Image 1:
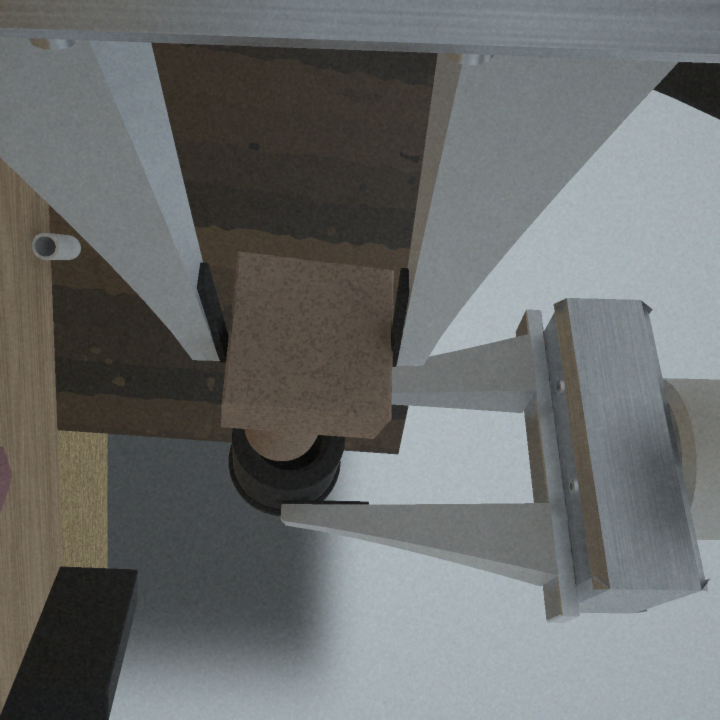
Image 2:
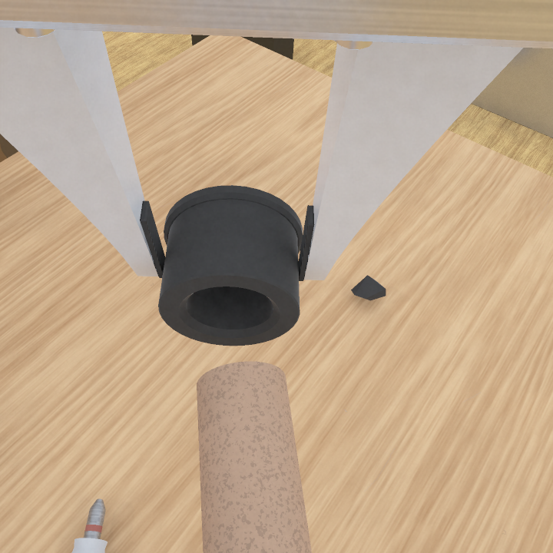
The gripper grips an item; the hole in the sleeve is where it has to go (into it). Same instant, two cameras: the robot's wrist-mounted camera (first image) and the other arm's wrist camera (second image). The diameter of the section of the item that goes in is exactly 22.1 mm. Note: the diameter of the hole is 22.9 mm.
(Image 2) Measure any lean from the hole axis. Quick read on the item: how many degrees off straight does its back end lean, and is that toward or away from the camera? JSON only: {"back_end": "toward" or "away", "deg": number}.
{"back_end": "toward", "deg": 3}
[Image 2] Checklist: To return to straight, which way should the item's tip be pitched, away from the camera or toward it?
The tip should be pitched 3° toward the camera.
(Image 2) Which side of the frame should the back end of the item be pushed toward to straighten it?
Left
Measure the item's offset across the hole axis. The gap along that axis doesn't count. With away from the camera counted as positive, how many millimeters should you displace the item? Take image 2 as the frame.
-3 mm
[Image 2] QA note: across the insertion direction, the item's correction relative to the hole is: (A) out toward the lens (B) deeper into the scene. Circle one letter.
A
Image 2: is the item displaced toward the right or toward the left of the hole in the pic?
toward the right
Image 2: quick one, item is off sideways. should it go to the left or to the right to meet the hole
to the left
